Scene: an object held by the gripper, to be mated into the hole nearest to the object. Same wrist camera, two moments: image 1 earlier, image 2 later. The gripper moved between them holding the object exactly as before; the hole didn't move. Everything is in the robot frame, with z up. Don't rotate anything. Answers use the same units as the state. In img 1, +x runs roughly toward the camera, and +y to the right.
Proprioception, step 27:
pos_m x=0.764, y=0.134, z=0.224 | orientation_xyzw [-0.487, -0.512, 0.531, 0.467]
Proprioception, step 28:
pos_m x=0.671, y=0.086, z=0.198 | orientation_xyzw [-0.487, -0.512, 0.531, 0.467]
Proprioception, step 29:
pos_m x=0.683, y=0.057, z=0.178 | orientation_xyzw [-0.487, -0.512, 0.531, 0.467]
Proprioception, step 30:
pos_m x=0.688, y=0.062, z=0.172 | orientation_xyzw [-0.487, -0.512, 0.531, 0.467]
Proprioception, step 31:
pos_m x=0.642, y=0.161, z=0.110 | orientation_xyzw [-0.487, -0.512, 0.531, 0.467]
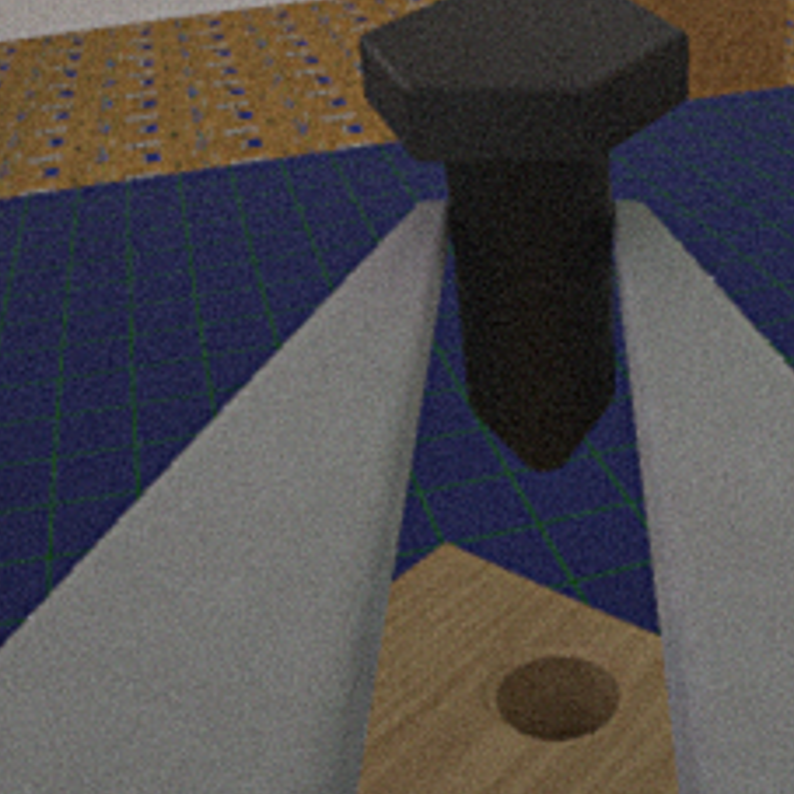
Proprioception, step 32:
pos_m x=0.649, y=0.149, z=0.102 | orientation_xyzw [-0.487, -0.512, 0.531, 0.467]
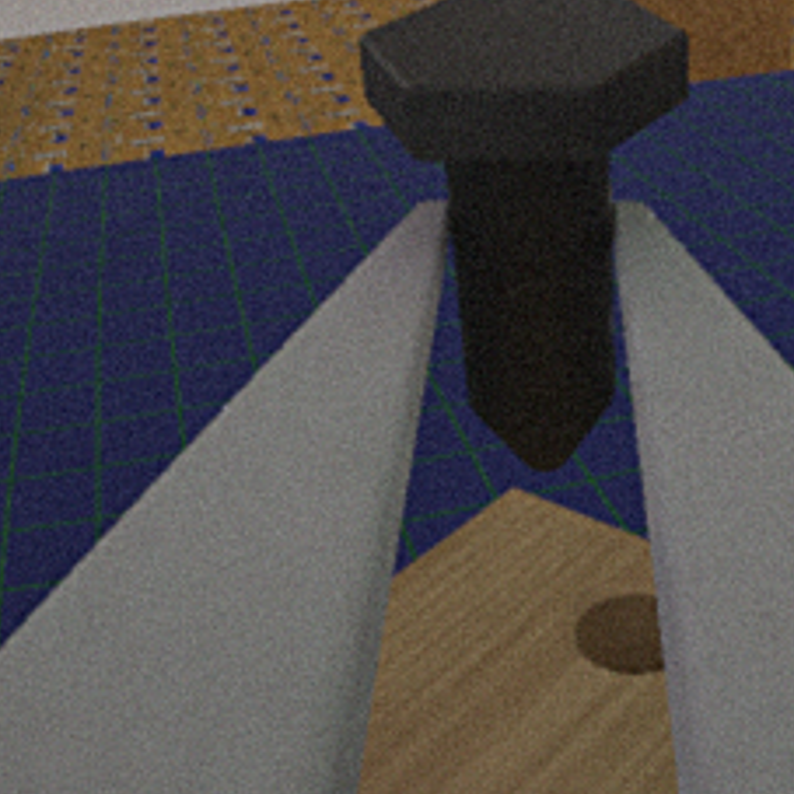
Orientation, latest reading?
[-0.487, -0.512, 0.531, 0.467]
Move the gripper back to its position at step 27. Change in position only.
x=0.115, y=-0.015, z=0.122
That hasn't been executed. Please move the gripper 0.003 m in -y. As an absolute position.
x=0.649, y=0.146, z=0.102
